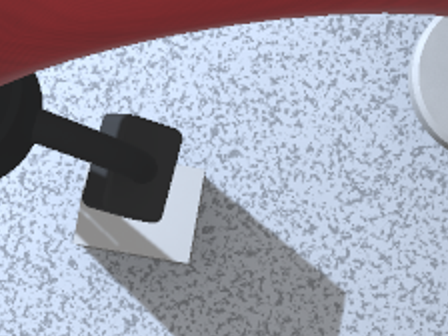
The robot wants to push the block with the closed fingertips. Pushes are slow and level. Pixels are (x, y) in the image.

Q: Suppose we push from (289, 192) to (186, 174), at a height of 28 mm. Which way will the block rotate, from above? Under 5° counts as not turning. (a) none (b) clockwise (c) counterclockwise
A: c
